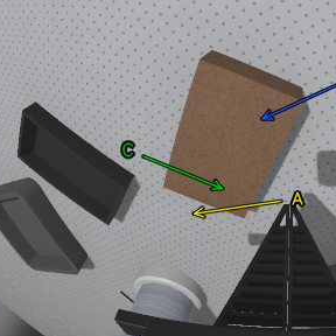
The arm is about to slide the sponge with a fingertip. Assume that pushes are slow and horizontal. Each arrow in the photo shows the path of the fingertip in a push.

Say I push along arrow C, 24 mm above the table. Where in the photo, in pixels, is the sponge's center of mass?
[227, 139]

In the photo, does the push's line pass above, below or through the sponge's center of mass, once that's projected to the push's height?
Below it

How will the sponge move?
It slides, and turns counterclockwise by about 35° (seen from above).
